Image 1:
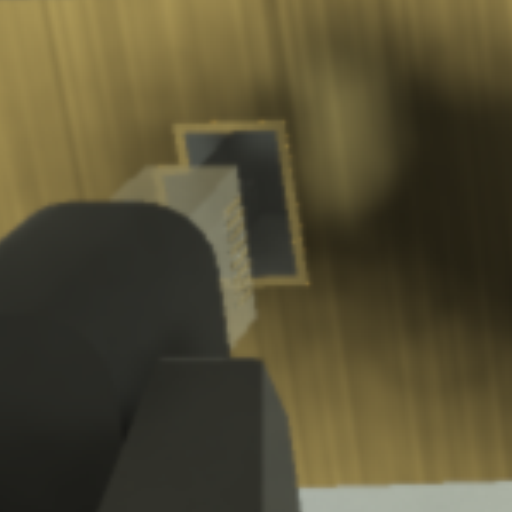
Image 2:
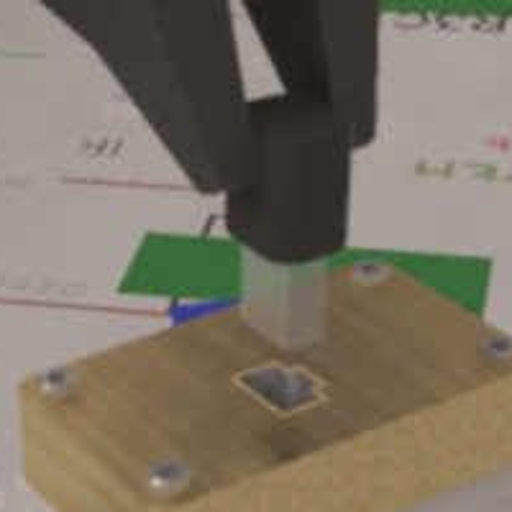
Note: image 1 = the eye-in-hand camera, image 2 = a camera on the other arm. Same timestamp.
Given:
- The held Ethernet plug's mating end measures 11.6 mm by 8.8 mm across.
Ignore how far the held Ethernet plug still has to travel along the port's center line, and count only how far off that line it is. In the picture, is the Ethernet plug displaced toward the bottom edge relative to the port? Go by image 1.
No
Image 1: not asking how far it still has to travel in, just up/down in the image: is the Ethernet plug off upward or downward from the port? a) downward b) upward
b
